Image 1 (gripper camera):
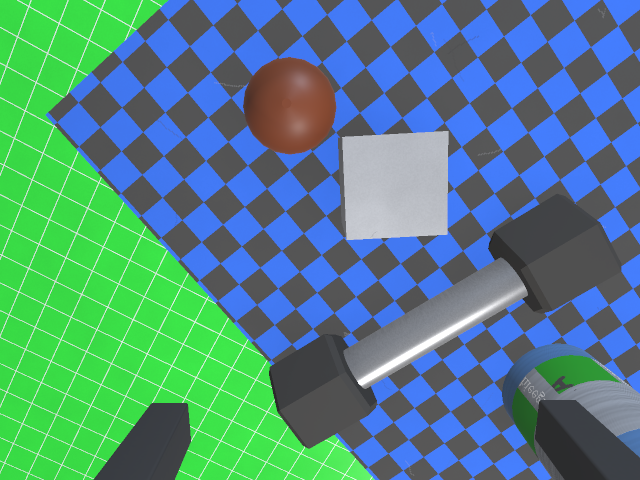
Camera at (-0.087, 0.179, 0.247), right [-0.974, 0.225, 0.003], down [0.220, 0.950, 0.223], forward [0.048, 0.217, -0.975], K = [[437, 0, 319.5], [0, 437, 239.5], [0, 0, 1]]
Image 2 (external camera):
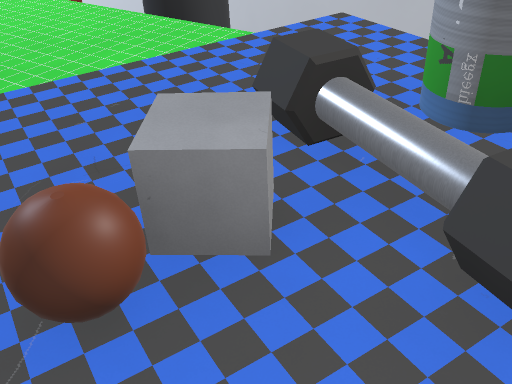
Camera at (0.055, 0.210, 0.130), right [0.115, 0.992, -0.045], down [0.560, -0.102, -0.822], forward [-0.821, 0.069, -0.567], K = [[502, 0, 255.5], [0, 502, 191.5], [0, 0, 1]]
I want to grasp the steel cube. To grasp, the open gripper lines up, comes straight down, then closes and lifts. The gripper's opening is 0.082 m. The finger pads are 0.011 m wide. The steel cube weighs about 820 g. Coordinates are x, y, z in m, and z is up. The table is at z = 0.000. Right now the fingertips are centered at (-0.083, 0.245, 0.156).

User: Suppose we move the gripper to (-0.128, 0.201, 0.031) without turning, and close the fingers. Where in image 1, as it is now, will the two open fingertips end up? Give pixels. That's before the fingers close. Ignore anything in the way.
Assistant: (325, 166) and (493, 165)

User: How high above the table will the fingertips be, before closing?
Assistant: 0.031 m

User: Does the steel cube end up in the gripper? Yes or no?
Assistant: Yes

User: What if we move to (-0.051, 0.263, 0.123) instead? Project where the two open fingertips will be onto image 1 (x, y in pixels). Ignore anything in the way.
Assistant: (140, 426) and (393, 424)

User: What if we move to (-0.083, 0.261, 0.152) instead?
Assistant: (213, 468) and (536, 465)
